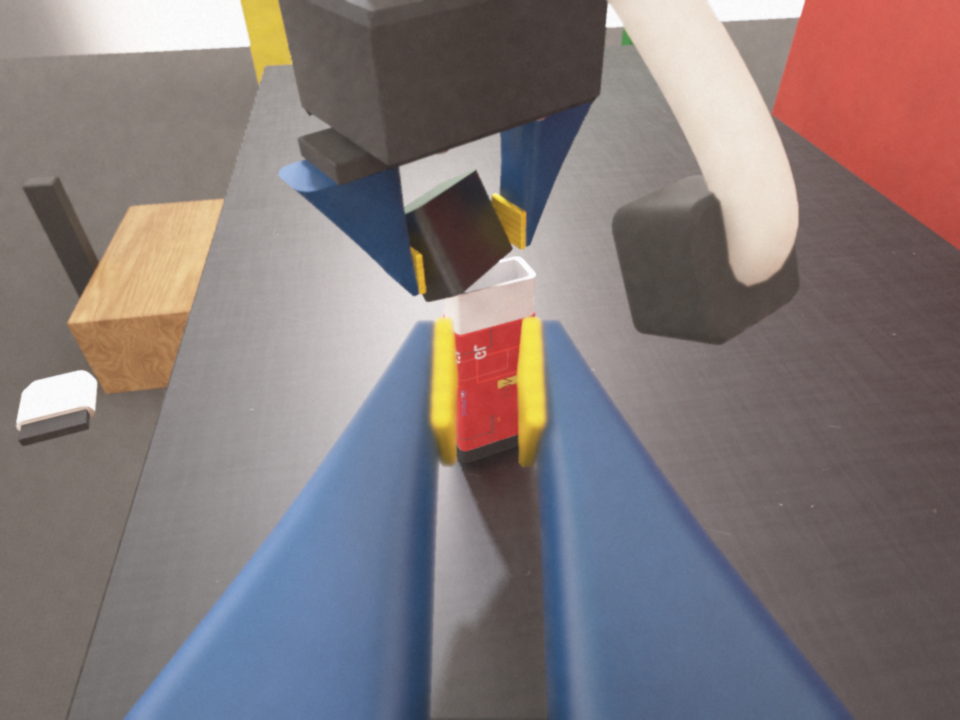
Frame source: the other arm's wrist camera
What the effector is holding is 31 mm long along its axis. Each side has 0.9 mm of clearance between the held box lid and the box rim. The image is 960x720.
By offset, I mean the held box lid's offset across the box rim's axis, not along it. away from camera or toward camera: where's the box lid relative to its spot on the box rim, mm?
toward camera, 11 mm
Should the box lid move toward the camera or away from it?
away
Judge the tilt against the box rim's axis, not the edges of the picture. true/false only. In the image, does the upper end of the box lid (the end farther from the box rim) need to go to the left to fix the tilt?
false
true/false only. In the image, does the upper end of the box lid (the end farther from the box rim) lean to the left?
true
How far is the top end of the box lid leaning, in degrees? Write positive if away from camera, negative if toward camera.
+18°
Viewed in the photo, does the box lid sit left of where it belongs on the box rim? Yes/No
Yes
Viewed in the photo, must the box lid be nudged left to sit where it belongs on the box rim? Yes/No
No
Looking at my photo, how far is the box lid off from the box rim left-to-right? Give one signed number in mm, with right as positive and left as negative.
-7 mm
